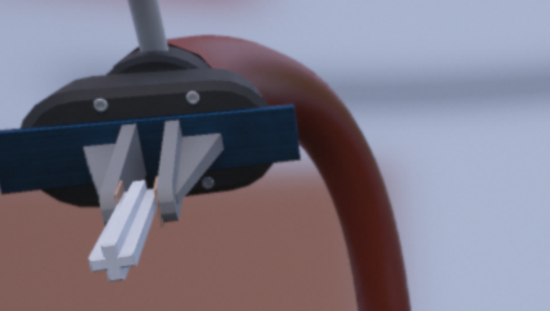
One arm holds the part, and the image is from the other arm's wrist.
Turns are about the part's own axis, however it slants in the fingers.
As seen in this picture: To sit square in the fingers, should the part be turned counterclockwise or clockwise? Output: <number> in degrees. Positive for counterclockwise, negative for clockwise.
0.0

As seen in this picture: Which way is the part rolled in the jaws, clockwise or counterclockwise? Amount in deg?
0.0°
